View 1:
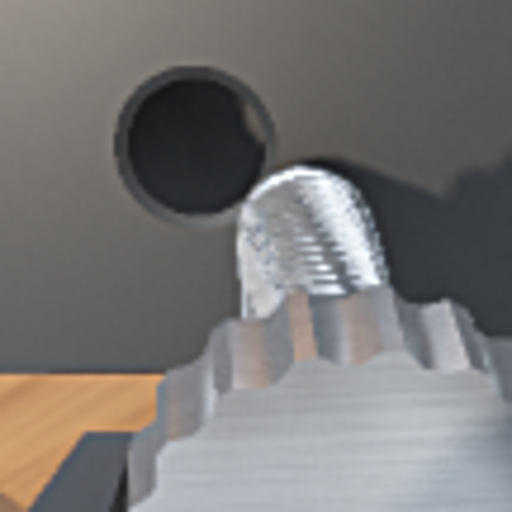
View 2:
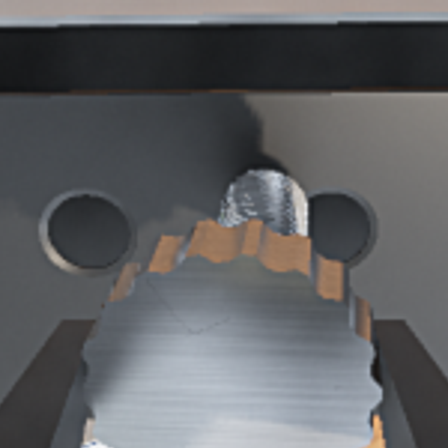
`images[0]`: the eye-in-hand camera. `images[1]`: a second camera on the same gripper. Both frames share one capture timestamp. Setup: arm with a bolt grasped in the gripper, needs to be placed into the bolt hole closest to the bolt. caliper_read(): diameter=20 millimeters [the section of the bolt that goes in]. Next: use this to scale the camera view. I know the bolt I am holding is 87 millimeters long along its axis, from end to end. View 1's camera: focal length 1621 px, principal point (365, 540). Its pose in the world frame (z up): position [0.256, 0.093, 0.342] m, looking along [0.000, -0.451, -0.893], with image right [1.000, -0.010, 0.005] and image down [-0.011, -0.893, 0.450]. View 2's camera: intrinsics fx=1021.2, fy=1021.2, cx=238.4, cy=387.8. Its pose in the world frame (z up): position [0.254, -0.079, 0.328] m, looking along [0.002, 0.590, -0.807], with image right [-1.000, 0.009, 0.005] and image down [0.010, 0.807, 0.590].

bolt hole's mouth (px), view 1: (196, 149)
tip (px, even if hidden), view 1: (304, 231)
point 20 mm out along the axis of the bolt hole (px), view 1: (183, 184)
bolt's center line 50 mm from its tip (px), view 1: (333, 394)
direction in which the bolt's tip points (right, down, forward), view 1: [-0.10, -0.55, 0.83]
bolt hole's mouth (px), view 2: (329, 231)
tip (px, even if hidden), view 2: (265, 208)
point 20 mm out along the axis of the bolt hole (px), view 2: (335, 272)
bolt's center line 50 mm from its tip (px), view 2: (247, 298)
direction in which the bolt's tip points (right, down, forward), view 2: [0.09, -0.49, 0.87]
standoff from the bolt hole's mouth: 8 mm
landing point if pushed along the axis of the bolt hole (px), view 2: (264, 194)
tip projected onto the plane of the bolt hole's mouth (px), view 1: (306, 216)

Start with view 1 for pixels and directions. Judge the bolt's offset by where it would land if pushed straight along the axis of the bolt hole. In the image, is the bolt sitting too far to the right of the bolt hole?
Yes

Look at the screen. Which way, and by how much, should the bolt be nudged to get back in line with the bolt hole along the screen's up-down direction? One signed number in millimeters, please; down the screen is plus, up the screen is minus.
-10 mm

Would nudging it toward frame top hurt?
No

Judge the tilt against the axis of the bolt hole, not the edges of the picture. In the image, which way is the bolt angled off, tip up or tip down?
Tip up

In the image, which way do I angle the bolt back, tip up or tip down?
Tip down

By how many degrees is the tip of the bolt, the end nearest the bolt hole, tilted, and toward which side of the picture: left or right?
5° to the left

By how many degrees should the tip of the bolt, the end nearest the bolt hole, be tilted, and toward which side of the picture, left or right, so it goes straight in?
5° to the right

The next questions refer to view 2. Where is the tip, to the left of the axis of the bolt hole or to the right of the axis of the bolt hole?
left

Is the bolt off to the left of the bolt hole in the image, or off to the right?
It's off to the left.

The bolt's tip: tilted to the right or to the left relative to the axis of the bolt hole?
right

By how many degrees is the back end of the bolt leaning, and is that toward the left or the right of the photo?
4°, toward the left.

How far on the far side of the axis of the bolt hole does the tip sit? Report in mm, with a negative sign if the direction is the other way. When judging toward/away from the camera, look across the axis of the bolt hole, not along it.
-12
